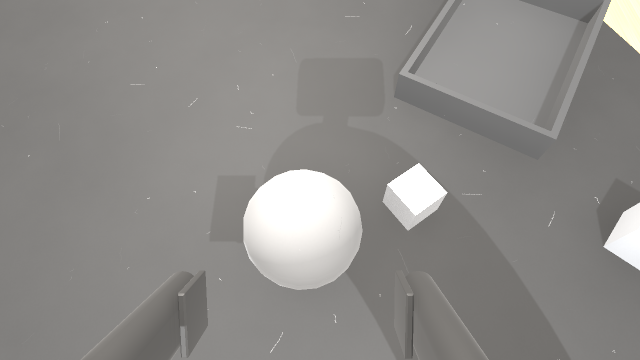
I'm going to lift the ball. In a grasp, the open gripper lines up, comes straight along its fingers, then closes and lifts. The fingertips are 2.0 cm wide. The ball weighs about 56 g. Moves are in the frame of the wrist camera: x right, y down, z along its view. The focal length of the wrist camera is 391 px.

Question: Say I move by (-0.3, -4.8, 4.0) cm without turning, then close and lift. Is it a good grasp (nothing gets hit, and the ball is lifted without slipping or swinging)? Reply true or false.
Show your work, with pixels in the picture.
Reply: Open fingertips: (227, 160) and (370, 159)
Their height above the table: 5.7 cm
Way in: clear.
The fingers overlap it by 0.4 cm from their tips.
They meet a corner or a slope.
That's too steep for friction to hold.
Answer: false

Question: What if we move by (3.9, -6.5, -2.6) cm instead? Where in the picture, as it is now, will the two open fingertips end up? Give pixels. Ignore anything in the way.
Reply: (324, 87) and (560, 85)
